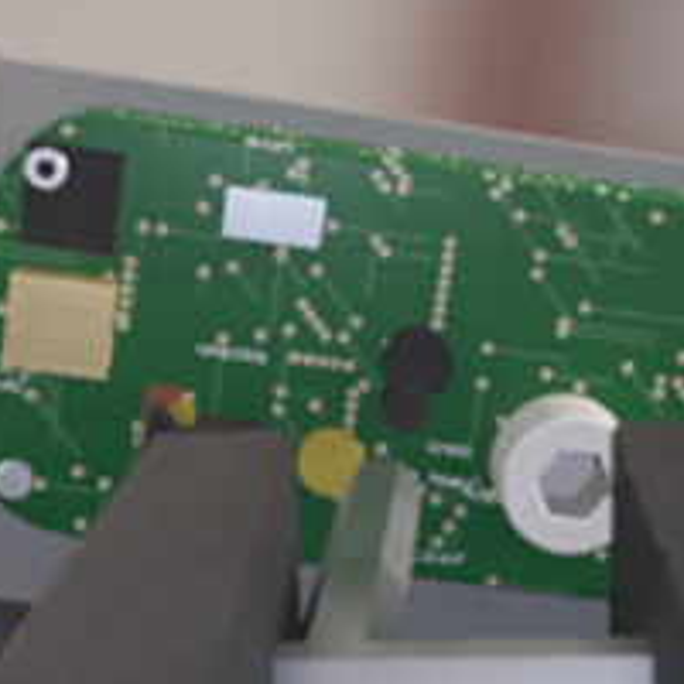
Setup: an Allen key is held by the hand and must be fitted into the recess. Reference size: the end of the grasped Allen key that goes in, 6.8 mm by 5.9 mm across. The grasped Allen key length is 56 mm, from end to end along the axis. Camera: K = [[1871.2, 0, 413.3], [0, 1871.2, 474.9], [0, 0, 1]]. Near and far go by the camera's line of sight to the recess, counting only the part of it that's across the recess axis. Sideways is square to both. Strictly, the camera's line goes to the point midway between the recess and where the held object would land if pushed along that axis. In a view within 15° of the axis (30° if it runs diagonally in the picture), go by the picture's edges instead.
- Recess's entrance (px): (574, 486)
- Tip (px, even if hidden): (382, 492)
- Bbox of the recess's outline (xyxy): [537, 452, 610, 520]
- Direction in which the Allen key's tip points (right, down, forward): [0.04, -0.22, 0.97]
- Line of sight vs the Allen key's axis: 13.7°
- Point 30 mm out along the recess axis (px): (634, 588)
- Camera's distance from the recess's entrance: 18.3 cm
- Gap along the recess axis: 0.0181 m
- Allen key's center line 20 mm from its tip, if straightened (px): (399, 566)
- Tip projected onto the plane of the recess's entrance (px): (369, 439)

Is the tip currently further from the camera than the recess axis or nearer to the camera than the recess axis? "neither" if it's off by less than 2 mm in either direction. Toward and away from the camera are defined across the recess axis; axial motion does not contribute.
Nearer

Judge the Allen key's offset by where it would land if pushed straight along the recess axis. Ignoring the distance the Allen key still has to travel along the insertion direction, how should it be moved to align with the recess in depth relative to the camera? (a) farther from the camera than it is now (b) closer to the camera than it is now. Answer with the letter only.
a

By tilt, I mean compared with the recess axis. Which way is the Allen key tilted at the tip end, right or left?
Right

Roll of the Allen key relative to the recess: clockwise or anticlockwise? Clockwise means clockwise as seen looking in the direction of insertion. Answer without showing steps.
Anticlockwise

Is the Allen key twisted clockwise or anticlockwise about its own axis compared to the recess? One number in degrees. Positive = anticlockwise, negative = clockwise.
10.2

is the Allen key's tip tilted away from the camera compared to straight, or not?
yes
